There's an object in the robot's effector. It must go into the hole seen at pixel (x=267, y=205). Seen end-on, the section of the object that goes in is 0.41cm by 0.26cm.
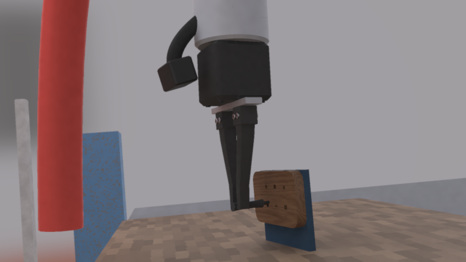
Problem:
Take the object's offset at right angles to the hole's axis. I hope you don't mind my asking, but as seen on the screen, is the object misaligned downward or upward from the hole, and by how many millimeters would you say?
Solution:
Upward, 2.5 mm

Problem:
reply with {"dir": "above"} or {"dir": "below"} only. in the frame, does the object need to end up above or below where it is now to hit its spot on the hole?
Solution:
{"dir": "below"}
